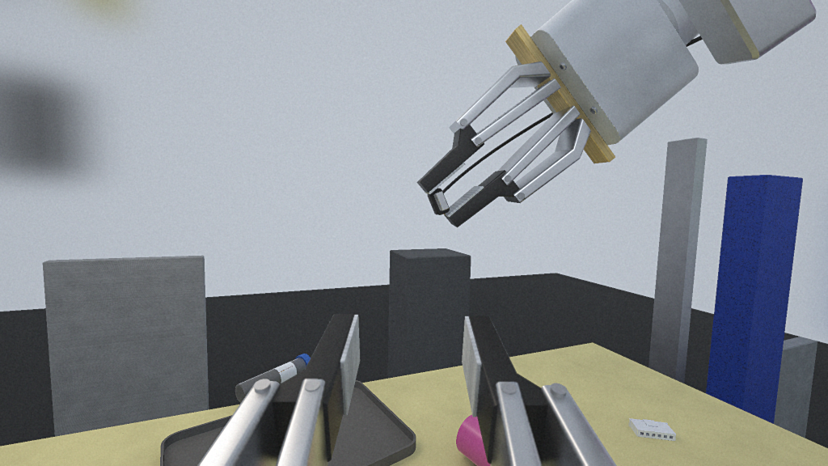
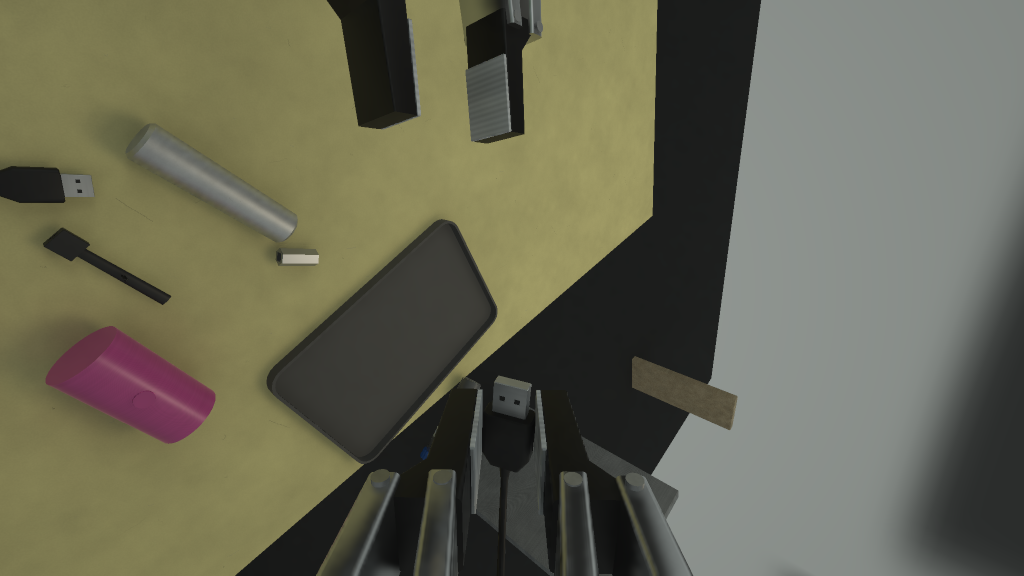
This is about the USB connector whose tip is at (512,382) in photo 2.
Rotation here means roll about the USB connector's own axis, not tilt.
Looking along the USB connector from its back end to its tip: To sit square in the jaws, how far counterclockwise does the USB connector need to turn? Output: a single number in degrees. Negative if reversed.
-17.8
